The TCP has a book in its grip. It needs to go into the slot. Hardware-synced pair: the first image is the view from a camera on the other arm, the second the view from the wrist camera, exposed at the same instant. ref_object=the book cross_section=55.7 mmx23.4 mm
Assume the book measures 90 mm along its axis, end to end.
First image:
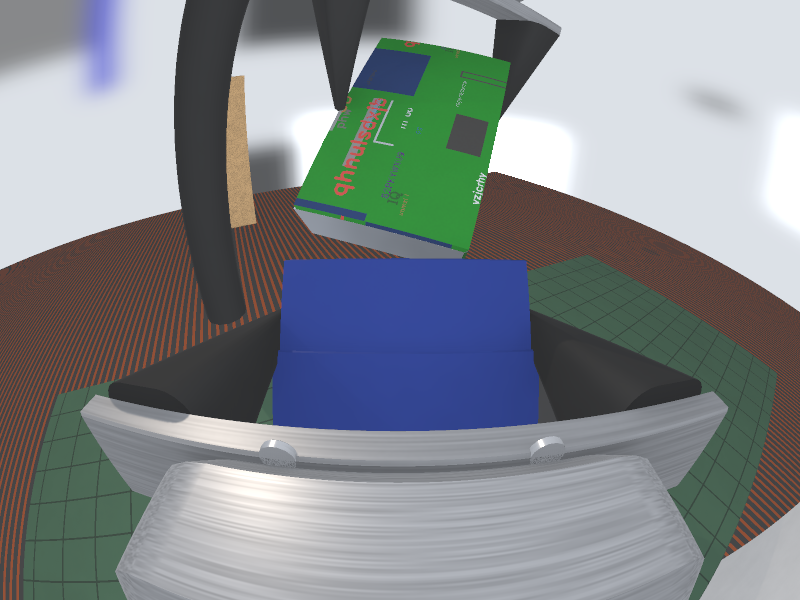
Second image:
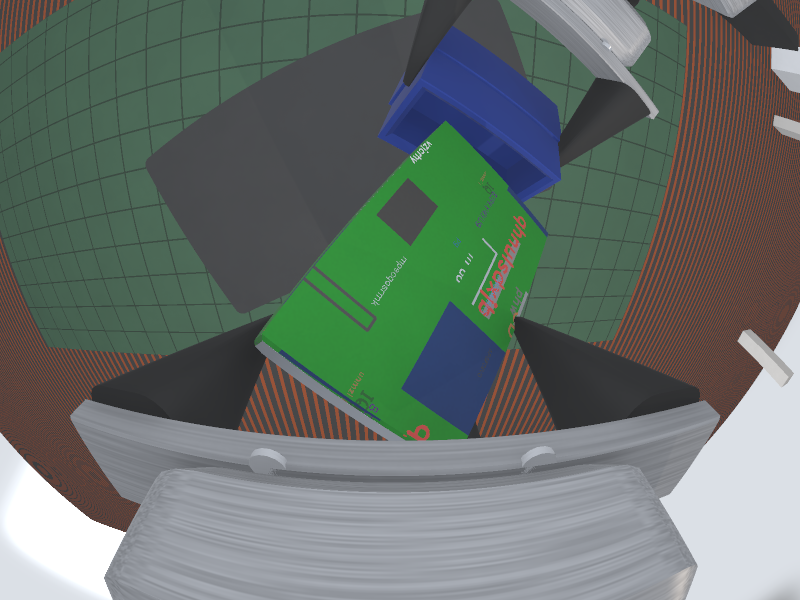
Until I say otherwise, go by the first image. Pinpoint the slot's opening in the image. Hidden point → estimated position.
[405, 273]
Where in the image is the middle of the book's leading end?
[379, 240]
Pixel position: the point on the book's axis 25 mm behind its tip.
[401, 177]
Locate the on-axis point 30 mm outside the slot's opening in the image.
[404, 187]
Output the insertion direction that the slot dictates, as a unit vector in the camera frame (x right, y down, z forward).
[0.00, 0.99, -0.16]
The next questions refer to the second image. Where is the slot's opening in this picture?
[471, 155]
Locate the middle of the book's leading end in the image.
[480, 190]
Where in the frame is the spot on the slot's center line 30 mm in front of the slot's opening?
[460, 215]
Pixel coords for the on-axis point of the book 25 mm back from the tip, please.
[455, 232]
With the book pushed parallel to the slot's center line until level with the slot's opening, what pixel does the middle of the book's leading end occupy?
[483, 169]
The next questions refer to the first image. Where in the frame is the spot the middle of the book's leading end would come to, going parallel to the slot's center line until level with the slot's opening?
[379, 275]
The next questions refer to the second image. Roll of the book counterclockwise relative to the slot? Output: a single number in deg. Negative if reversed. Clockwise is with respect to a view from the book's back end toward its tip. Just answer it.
-3
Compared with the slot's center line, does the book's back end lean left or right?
Left
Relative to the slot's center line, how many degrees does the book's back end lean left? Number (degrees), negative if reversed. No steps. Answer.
15
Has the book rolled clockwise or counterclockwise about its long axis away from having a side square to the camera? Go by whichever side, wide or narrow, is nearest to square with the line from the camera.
Clockwise
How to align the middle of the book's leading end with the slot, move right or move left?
Left
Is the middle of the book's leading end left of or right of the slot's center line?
Right
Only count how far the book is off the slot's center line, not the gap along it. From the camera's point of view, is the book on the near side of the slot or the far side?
The far side.
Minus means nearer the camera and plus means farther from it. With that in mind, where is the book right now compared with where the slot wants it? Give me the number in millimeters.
+6.6 mm
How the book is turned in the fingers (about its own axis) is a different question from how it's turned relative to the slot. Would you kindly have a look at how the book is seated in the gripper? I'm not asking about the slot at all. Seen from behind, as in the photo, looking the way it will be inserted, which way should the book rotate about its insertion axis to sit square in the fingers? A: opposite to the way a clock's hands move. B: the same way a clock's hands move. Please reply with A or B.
A
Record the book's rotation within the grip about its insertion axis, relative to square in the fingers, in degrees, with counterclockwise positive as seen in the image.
-32°
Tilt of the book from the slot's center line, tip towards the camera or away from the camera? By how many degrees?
9° away
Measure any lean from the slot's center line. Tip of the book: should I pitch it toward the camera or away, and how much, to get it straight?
Toward, 9°
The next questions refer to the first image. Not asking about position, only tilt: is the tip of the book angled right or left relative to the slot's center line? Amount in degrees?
17° left
